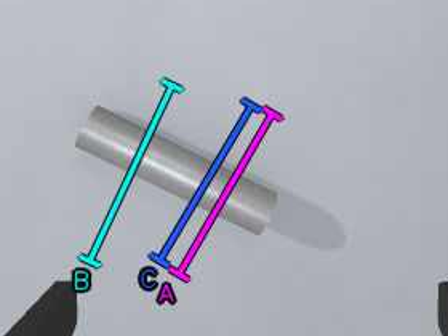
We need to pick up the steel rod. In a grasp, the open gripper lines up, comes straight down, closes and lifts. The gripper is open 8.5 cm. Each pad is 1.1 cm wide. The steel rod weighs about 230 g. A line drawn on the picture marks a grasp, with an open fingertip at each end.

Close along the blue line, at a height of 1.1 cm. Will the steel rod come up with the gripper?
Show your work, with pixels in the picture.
Open fingertips: (159, 260) and (251, 105)
Way in: clear.
The fingers overlap it by 0.9 cm from their tips.
Width at the pads: 2.0 cm
Once gripped, the pads press on it about 5° from head-on.
Weight: about 230 g
Center of mass: (177, 170), 1.4 cm horizontally from the middle of where it's gripped
The pads can hold that.
Answer: Yes
